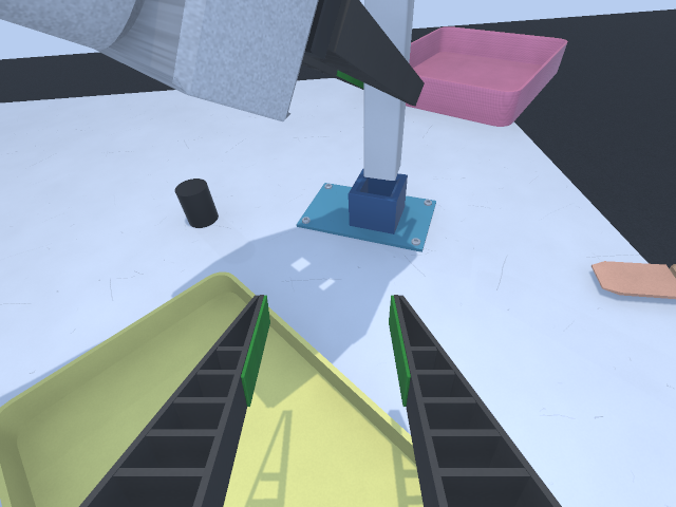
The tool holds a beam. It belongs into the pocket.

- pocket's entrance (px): (378, 183)
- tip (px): (382, 170)
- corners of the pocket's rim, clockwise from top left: (368, 173), (397, 177), (390, 194), (359, 189)
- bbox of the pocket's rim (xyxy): [359, 173, 397, 194]
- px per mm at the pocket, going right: 1.5
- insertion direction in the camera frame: [0.05, 0.72, 0.70]
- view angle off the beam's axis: 58 degrees
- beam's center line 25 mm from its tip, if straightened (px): (383, 133)

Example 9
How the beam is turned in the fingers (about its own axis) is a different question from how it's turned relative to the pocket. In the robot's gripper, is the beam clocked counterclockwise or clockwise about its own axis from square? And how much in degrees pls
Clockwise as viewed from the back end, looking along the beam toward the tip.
27 degrees counterclockwise

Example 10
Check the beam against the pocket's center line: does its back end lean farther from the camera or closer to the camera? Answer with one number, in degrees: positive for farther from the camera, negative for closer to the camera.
-1

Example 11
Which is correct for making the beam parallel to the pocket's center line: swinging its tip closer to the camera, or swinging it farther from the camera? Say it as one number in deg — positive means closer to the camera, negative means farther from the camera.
1

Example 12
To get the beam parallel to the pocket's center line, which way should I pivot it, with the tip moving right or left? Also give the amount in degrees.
0 degrees

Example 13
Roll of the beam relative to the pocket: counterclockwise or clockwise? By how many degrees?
2 degrees counterclockwise

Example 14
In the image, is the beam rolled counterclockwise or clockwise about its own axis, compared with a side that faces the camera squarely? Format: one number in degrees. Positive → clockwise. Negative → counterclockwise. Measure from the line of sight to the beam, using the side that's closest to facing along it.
12

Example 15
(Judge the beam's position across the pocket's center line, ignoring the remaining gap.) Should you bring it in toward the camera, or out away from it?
Out away from it

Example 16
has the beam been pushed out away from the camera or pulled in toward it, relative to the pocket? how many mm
pulled in toward the camera, 6 mm
